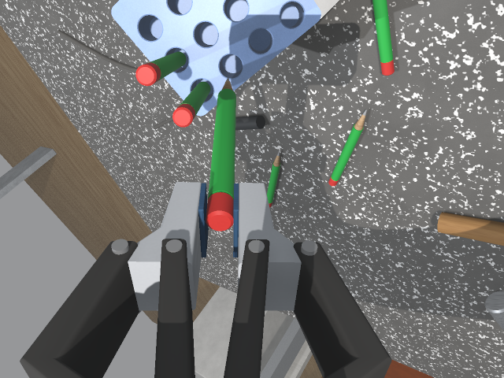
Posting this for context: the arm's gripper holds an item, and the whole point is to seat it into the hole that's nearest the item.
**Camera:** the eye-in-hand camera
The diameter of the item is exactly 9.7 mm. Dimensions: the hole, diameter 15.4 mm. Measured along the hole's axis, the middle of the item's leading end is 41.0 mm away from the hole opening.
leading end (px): (228, 78)
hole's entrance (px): (230, 66)
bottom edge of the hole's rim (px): (231, 78)
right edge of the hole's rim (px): (242, 66)
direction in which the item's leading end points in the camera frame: [-0.02, -0.63, 0.78]
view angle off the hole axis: 5.9°
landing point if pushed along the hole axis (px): (231, 71)
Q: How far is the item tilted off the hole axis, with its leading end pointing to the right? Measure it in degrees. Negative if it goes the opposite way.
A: -1.1
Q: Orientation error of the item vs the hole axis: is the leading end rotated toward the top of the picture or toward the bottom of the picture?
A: up
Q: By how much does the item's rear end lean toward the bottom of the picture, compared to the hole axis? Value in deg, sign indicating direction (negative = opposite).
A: 17.1
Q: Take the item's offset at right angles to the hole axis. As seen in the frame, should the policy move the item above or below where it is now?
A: Above
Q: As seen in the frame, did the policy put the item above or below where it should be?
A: Below
